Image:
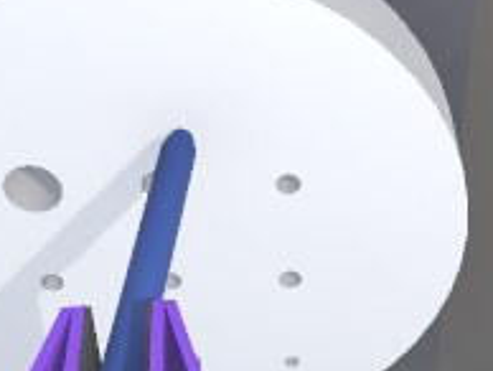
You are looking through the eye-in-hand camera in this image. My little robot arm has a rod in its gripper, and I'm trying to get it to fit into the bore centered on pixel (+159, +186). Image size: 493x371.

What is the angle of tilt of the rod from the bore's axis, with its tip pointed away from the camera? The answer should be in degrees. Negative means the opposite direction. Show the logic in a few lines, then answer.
If it were straight, the rod would be seen about 36° from end-on
It's seen about 39° from end-on
Its rear end leans 39 - 36 = 3° away from the camera, so its tip points towards the camera
Final answer: -3
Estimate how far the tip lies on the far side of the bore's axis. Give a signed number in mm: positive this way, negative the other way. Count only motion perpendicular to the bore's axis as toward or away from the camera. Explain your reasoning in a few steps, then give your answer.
Tip at [181, 138], bore at [159, 186]
Gap along the axis ≈ 1.2 mm
Pushed straight in, it lands at [182, 133]
Its miss has a component of 55.5 px towards the camera
Scale that way ≈ 4.81 px/mm
Offset = 55.5 / 4.81 = 11.5 mm
Final answer: -11.5
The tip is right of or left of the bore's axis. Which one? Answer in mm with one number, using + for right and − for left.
2.6
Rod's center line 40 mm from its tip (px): [136, 319]
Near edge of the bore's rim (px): [161, 173]
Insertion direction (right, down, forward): [0.05, -0.64, 0.77]
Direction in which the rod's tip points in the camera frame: [0.13, -0.66, 0.74]
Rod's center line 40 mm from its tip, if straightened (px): [161, 313]
